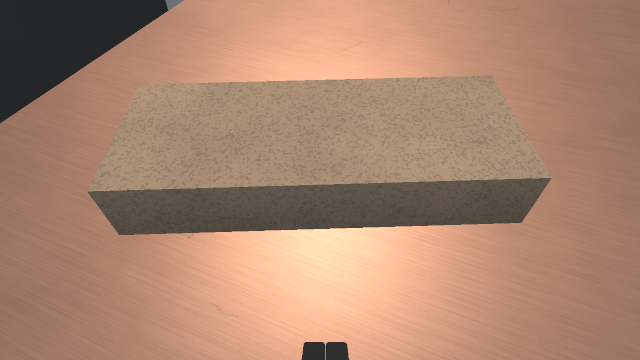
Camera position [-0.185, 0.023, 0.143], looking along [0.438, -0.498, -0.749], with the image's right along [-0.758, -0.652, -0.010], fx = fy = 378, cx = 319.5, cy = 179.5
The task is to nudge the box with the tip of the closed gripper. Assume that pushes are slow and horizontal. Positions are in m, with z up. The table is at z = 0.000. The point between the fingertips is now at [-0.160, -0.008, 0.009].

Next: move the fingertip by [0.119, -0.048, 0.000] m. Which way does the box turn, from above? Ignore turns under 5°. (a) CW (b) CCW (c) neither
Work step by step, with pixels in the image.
The push goes from [325, 358] to [213, 132].
In the image, it goes mostly up.
The center of mass is at [319, 149]. Projected to the push's height, it's at [319, 159].
The push's line passes left of the center of mass.
Pushing up, left of the center of mass, turns it clockwise.
Answer: a
